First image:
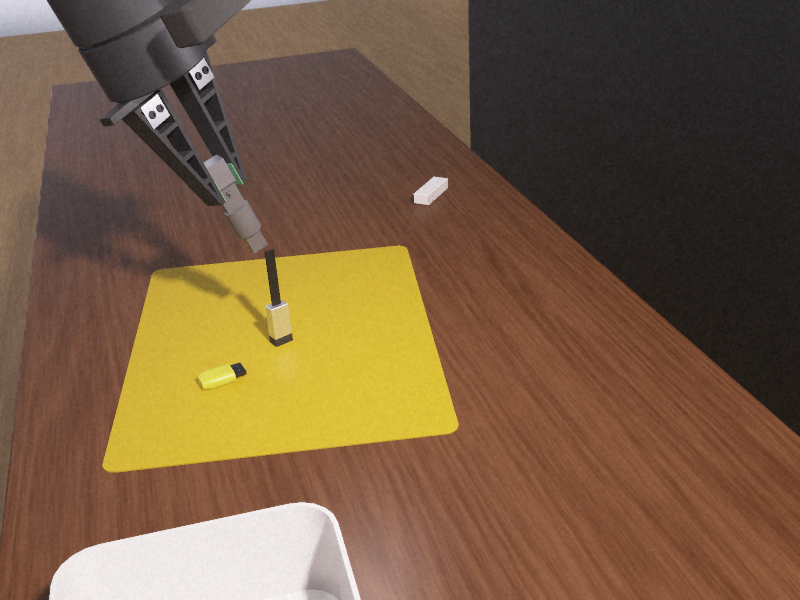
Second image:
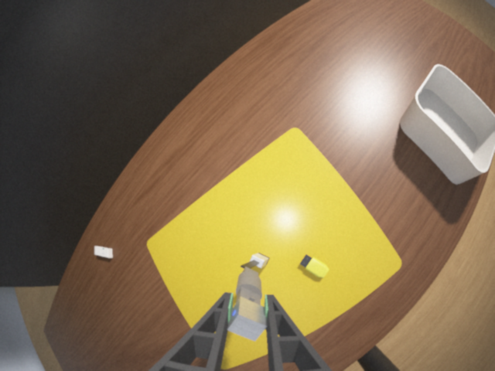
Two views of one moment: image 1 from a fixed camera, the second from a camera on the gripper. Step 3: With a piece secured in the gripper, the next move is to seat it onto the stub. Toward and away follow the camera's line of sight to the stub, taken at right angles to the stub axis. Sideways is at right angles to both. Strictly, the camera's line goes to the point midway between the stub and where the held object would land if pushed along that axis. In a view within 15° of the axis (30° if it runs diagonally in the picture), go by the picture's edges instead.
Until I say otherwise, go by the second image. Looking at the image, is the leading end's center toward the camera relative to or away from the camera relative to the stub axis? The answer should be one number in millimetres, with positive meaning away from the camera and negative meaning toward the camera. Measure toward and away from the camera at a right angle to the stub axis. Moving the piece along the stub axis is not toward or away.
-4.2
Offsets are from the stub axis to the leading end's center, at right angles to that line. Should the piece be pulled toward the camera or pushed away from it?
pushed
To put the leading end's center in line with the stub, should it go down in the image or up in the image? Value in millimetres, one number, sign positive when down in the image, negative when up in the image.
-6.3
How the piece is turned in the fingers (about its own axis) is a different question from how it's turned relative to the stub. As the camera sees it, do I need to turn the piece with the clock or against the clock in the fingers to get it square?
against
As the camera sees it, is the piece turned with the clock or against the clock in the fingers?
with
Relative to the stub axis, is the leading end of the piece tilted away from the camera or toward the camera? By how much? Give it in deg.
Away, 5°
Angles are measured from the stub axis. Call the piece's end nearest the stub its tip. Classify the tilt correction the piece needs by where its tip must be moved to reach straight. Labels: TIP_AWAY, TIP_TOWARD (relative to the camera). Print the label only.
TIP_TOWARD
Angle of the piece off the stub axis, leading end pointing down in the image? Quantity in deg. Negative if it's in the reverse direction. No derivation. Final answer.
-19
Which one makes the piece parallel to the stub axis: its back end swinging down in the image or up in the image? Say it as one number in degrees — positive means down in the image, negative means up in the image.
-19
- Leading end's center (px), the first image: (259, 248)
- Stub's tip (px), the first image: (269, 250)
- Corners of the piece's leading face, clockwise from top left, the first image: (250, 251), (264, 242), (268, 244), (254, 254)
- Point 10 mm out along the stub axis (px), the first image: (267, 238)
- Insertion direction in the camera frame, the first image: [0.05, 0.87, 0.49]
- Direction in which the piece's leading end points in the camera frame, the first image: [0.38, 0.76, 0.53]
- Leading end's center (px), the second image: (250, 272)
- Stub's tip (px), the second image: (244, 267)
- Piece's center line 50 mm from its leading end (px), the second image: (248, 303)
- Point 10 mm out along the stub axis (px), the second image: (240, 269)
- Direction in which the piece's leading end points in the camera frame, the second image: [0.02, -0.03, 1.00]
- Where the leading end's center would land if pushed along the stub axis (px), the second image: (251, 271)
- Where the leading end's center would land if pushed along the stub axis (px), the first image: (260, 253)
